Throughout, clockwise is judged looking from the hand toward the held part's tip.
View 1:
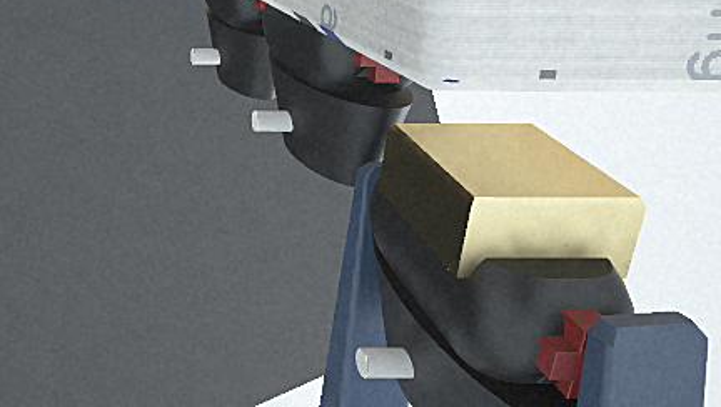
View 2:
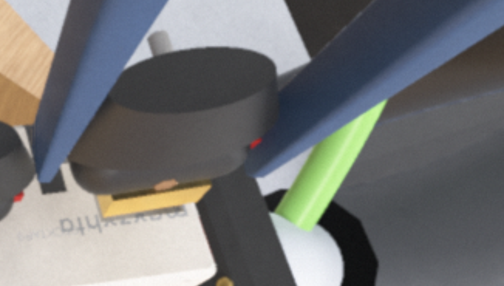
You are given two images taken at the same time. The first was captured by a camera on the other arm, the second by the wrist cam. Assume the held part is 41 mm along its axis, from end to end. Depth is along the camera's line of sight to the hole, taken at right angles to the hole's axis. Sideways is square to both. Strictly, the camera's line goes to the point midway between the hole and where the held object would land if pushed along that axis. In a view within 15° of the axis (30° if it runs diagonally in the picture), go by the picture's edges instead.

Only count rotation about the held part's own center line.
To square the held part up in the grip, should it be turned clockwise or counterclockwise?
Clockwise
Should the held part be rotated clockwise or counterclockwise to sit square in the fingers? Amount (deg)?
6° clockwise
